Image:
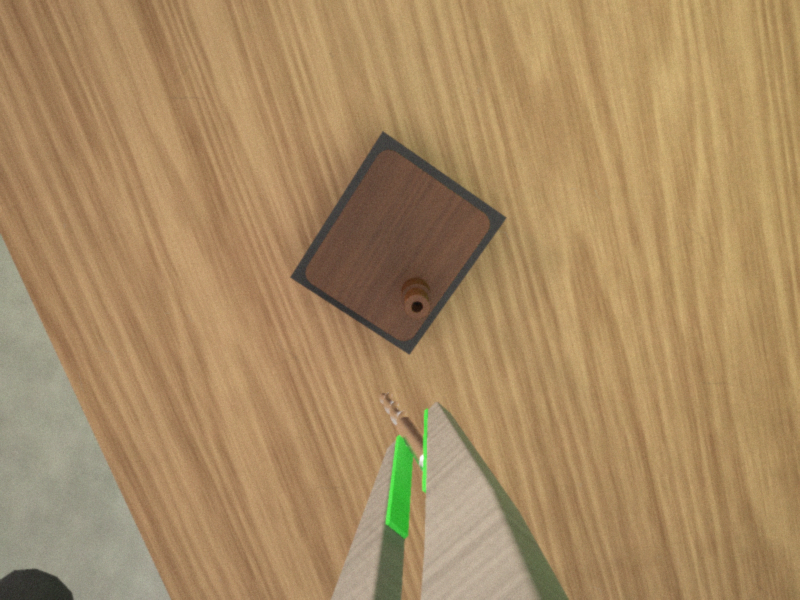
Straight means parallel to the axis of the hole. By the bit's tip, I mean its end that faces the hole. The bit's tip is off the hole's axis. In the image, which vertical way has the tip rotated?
Down
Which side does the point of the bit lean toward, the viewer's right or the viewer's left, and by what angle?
The viewer's left, 11°
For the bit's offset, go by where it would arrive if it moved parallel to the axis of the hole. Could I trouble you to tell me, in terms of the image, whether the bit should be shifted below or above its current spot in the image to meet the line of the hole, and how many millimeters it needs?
Above, 21.1 mm
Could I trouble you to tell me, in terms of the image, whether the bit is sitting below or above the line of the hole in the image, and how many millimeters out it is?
Below, 21.1 mm
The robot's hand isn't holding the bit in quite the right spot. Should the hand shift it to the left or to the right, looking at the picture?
It should shift it to the right.
